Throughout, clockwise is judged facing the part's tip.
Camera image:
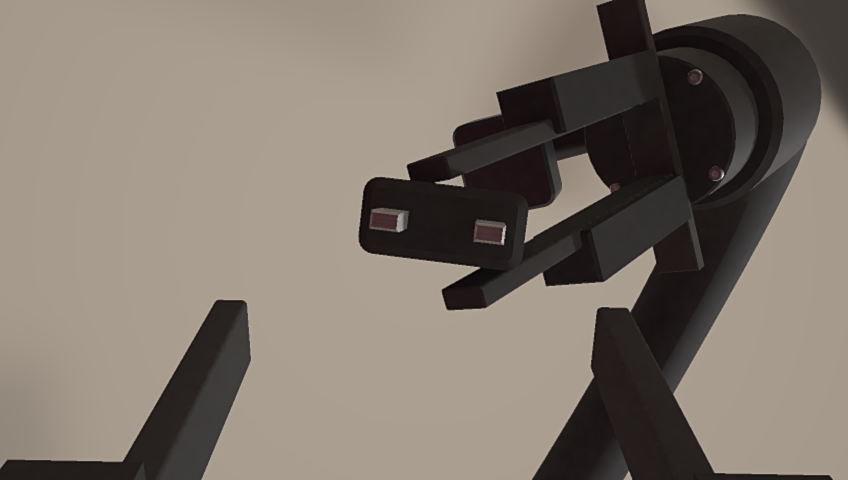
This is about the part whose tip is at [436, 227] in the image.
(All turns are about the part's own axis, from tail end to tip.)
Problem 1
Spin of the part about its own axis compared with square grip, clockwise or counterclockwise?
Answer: clockwise

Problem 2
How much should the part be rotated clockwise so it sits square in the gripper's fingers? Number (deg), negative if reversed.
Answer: -21.8
